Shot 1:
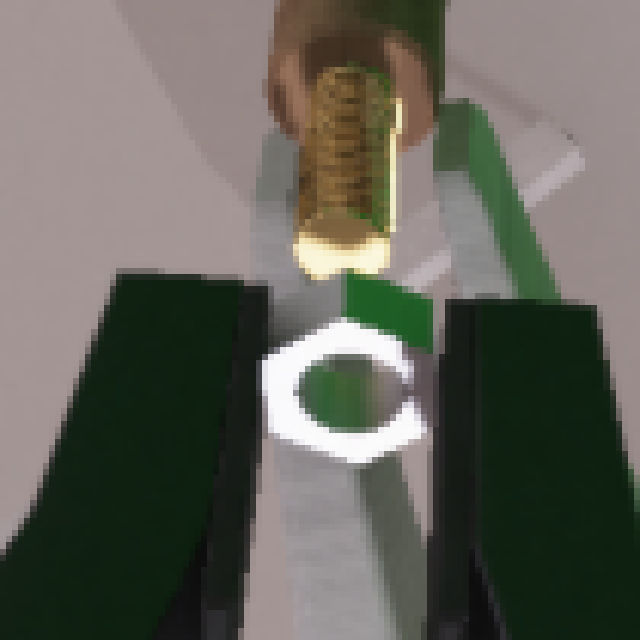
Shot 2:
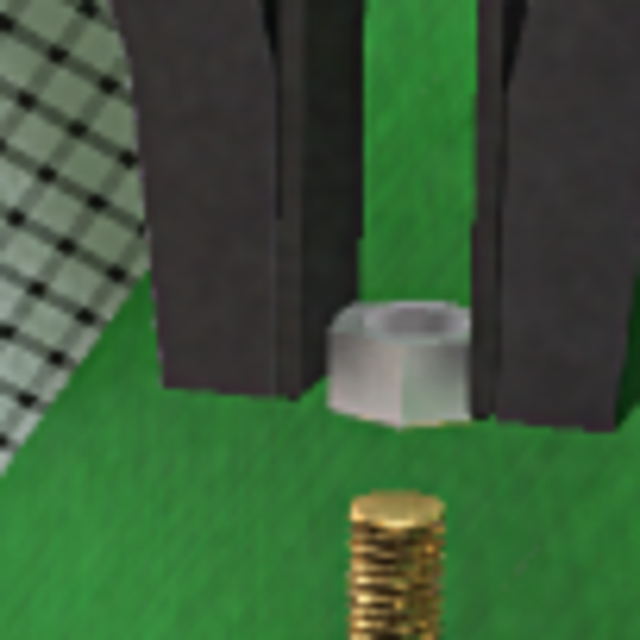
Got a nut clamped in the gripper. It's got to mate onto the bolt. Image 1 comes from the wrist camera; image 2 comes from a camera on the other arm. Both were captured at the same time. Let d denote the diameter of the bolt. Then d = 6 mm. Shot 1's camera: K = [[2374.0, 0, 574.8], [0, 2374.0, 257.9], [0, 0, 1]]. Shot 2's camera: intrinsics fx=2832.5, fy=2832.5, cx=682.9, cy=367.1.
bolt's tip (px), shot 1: (341, 249)
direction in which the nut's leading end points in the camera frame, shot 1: [-0.02, -0.64, 0.77]
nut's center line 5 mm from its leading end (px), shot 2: (417, 324)
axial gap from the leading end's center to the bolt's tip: 7 mm
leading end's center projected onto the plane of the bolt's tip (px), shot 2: (413, 511)
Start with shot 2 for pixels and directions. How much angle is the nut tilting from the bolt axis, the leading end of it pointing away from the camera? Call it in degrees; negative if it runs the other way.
0.0
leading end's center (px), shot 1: (355, 334)
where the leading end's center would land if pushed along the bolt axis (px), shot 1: (361, 260)
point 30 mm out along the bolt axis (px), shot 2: (406, 18)
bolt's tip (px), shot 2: (397, 505)
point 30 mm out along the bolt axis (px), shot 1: (309, 624)
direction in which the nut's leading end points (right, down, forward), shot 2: [-0.04, 0.96, 0.27]
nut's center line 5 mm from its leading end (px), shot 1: (351, 392)
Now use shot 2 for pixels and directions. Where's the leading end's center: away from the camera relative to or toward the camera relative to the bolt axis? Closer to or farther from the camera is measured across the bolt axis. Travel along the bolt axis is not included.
toward
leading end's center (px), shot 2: (415, 404)
